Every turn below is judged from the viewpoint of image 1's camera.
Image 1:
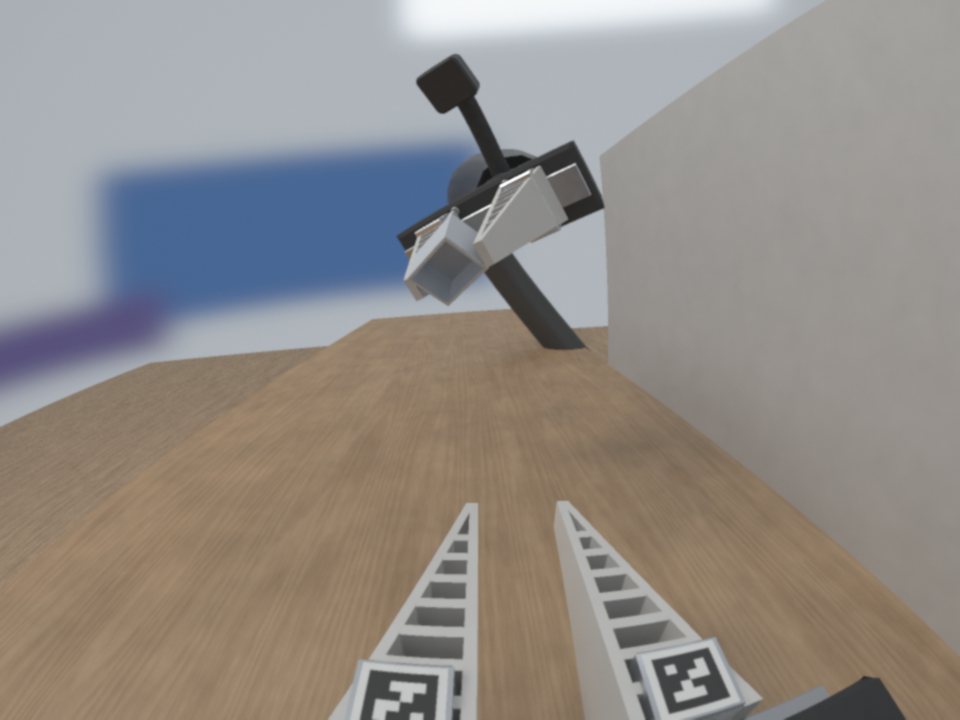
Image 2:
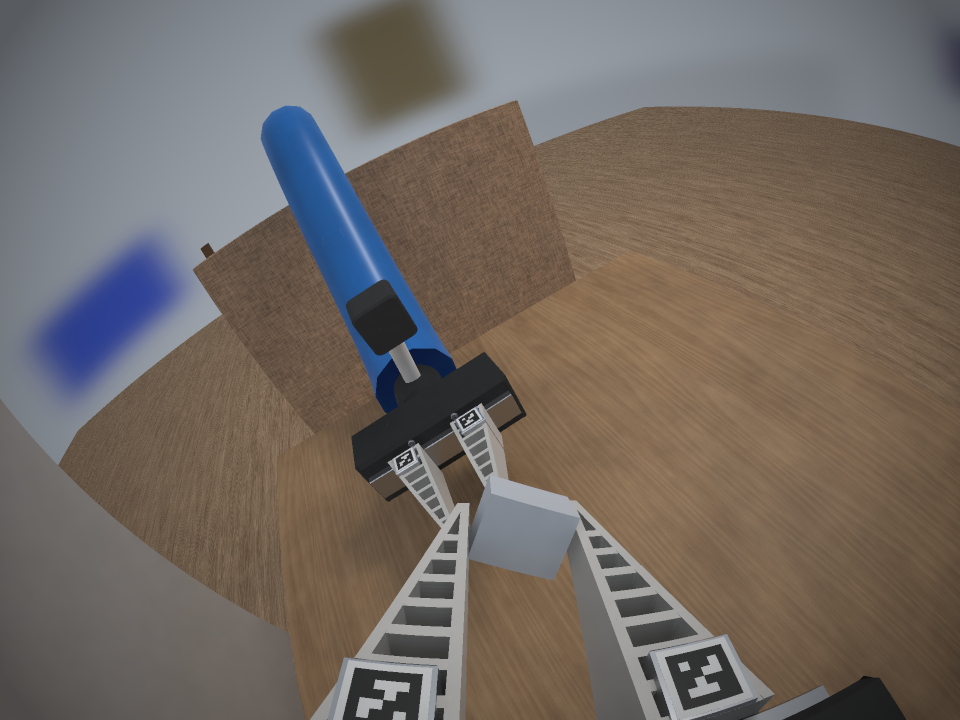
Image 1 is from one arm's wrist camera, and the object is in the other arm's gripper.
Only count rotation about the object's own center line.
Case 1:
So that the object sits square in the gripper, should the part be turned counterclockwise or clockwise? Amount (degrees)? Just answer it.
Clockwise, 18 degrees

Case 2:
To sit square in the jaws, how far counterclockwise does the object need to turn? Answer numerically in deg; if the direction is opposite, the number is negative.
-18
